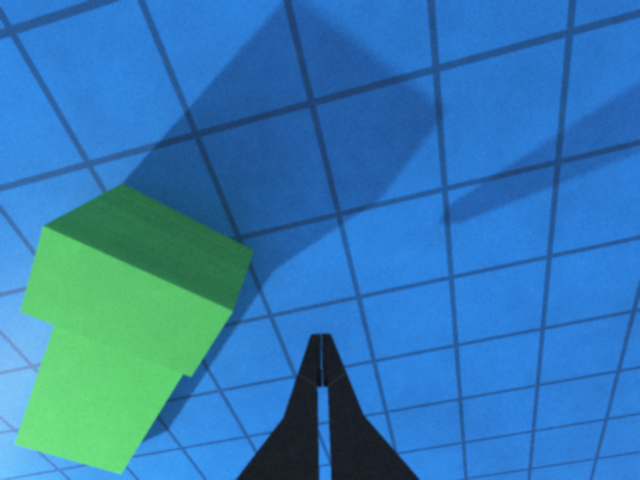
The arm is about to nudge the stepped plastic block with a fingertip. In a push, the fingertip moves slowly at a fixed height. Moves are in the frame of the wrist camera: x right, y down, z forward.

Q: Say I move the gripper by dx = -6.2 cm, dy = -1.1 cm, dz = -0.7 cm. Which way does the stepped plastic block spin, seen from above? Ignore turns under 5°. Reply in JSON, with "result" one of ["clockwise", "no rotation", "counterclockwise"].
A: {"result": "counterclockwise"}

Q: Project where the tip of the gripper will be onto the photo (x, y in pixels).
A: [150, 313]

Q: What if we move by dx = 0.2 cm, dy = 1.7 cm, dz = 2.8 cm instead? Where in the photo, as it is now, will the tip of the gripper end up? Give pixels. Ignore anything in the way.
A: [325, 355]

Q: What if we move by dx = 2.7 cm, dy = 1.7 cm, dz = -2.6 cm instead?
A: [410, 421]

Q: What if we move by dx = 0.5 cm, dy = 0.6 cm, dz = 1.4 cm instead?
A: [332, 341]

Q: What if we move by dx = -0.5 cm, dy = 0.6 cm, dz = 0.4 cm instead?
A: [309, 349]

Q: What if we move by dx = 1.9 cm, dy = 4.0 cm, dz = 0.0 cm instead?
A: [369, 440]
